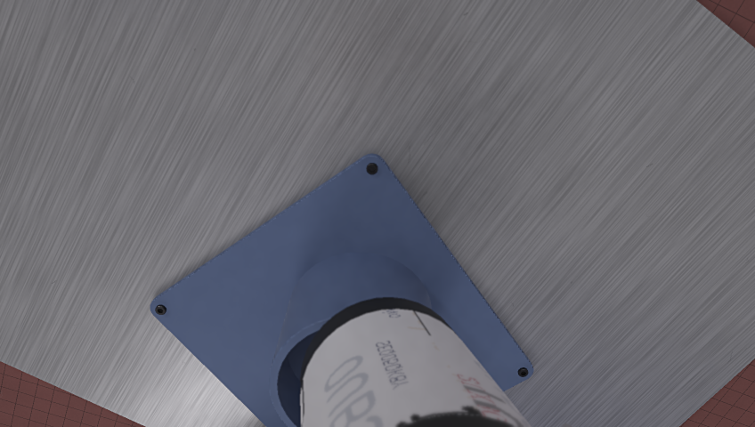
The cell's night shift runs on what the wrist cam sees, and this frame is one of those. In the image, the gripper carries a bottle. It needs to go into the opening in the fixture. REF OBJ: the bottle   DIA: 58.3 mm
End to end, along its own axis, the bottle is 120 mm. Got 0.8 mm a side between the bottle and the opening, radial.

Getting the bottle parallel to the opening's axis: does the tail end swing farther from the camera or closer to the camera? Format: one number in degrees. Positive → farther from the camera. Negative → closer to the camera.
15.3
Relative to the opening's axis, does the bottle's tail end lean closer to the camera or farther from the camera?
Closer
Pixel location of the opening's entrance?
(355, 389)
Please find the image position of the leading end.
(383, 375)
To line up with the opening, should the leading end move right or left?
Left
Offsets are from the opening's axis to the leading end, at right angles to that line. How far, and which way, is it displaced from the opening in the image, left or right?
10 mm right
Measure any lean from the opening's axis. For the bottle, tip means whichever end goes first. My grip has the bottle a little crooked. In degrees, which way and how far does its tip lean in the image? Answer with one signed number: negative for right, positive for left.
8.1°
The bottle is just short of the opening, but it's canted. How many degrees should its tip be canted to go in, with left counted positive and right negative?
-8.1°
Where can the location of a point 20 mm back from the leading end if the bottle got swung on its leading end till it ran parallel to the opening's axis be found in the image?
(383, 415)
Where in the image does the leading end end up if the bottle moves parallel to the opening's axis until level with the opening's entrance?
(383, 356)
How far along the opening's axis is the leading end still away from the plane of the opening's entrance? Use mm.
11 mm
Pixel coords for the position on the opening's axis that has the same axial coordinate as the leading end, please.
(354, 409)
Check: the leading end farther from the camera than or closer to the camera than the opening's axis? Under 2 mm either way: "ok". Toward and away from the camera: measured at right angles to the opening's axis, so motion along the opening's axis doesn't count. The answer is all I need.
Closer
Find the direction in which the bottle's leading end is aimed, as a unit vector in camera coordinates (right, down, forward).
[-0.15, -0.15, 0.98]
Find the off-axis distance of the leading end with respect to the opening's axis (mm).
19
